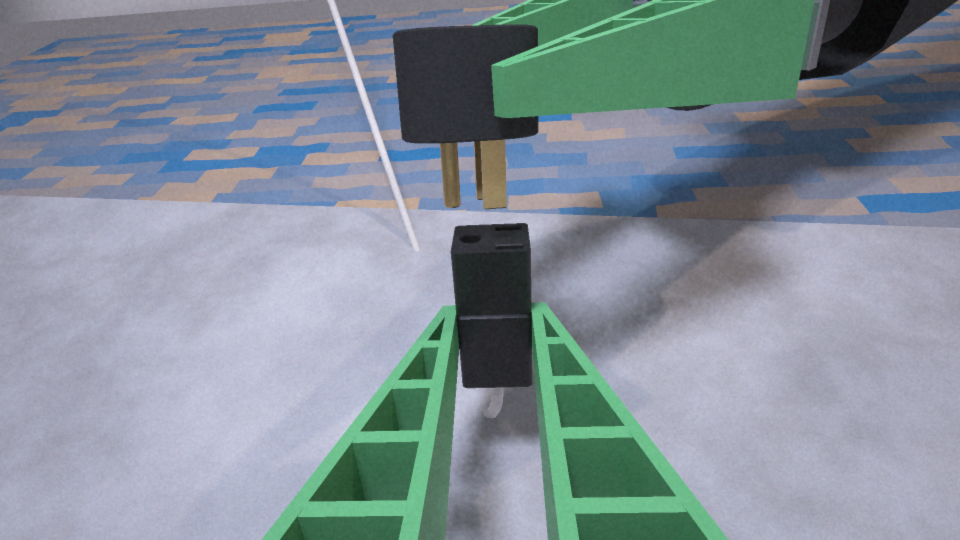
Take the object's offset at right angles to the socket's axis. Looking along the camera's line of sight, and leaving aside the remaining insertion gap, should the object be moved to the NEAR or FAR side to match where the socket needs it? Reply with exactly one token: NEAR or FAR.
NEAR
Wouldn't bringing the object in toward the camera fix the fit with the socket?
Yes
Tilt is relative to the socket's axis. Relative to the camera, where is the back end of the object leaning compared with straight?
Away from the camera
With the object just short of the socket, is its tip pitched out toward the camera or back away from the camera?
Out toward the camera
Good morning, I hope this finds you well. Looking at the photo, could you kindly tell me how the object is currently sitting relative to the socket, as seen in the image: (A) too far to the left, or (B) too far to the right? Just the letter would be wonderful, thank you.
A
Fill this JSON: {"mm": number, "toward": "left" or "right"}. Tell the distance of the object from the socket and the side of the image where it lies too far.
{"mm": 4.5, "toward": "left"}
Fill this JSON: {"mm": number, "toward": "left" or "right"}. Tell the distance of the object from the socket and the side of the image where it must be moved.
{"mm": 4.5, "toward": "right"}
